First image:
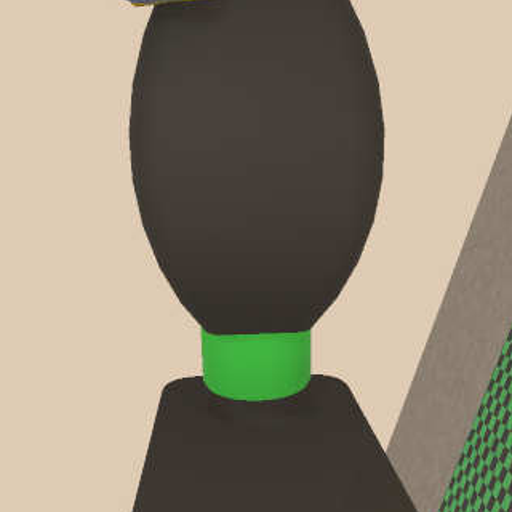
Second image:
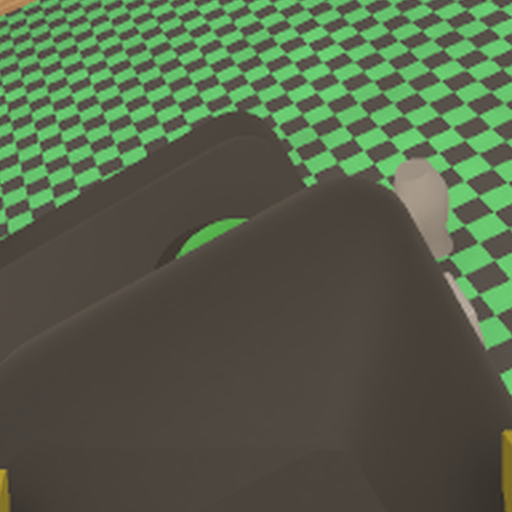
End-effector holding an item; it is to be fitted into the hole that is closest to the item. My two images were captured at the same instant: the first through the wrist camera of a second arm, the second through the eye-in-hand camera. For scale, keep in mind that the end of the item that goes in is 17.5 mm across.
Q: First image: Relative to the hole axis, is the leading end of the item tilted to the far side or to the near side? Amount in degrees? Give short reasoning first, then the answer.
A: If it were straight, the item would be seen about 71° from end-on
It's seen about 68° from end-on
Its tail end leans 71 - 68 = 3° to the near side, so its leading end points to the far side
Final answer: far side, 3°

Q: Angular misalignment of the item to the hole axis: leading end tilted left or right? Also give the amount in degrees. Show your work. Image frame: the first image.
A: Leading end at [257, 380]
50 mm back along its center line: [249, 49]
If it were straight, that would be at [256, 51]
The difference has a component of 6.6 px left
At about 7.02 px/mm, that's 6.6 / 7.02 = 0.9 mm
Its tail end leans asin(0.9 / 50) = 1° that way, so its leading end points right
Final answer: right, 1°

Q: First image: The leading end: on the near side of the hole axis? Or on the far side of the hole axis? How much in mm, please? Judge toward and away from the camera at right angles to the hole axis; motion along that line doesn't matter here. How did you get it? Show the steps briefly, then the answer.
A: The first image: leading end at [257, 380], hole at [261, 404]
The second image: leading end at [241, 284], hole at [222, 289]
Let g be the gap along the axis, d the offset away from the first image's camera, and s the offset to the right in the first image
s ≈ -0.7 mm
In the first image it looks 4.0 mm out along the axis: 0.94 g + 0.35 d = 4.0
In the second image it looks 2.4 mm across the axis (right is positive): 0.95 d + 0.3 s = 2.4
Solving: g = 3.2 mm, d = 2.7 mm
Final answer: far side, 2.7 mm
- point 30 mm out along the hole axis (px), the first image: [261, 215]
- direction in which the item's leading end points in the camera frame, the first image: [0.01, 0.95, 0.31]
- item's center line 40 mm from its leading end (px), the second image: [248, 443]
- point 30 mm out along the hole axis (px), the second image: [240, 393]
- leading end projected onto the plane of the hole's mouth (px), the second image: [239, 275]
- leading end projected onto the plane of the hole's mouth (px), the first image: [257, 398]
